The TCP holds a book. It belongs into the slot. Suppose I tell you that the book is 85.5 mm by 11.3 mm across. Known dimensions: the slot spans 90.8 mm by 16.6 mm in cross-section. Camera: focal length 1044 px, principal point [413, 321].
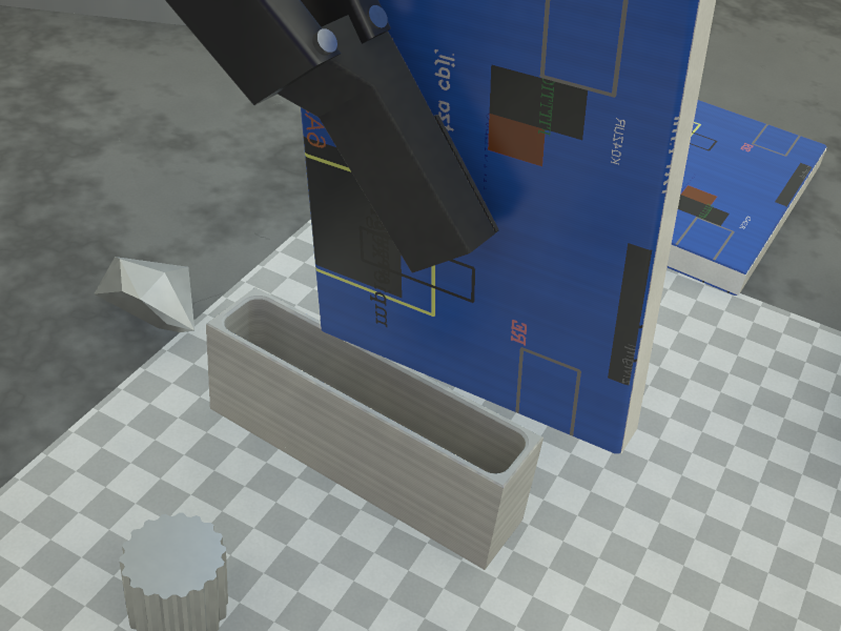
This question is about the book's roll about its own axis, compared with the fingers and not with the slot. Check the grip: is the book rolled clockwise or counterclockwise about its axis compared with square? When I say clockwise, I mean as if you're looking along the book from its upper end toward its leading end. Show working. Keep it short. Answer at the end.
Across its leading end, its midline runs from [330, 318] to [629, 441]
Square in the fingers, that would run from [339, 310] to [622, 451]
So it's rolled about 5° counterclockwise
Answer: counterclockwise

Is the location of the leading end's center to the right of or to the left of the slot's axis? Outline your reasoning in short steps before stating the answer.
Leading end at [470, 375], slot at [368, 377]
Gap along the axis ≈ 14.3 mm
Pushed straight in, it lands at [463, 415]
Its miss has a component of 98.7 px right
Scale that way ≈ 3.8 px/mm
Offset = 98.7 / 3.8 = 26.0 mm
Answer: right

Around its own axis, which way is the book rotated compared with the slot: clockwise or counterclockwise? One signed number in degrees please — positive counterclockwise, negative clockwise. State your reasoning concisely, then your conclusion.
Across its leading end, its midline runs from [330, 318] to [629, 441]
Matched to the slot, that would run from [333, 316] to [627, 443]
So it's rolled about 1° counterclockwise
Answer: 1

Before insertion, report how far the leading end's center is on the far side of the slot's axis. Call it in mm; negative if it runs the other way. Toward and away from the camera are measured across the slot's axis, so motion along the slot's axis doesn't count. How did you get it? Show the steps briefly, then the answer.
Leading end at [470, 375], slot at [368, 377]
Gap along the axis ≈ 14.3 mm
Pushed straight in, it lands at [463, 415]
Its miss has a component of 24.9 px to the near side
Scale that way ≈ 2.69 px/mm
Offset = 24.9 / 2.69 = 9.3 mm
Answer: -9.3

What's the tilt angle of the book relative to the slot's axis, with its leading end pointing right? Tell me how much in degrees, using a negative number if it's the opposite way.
6

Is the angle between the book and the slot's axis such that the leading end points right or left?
right
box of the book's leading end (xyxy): [318, 306, 638, 456]
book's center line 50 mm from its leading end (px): [475, 210]
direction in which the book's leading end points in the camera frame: [0.01, 0.76, 0.65]
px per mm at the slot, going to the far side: 2.6
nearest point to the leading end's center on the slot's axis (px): [372, 337]
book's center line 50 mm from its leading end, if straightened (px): [499, 211]
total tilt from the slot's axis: 6 degrees
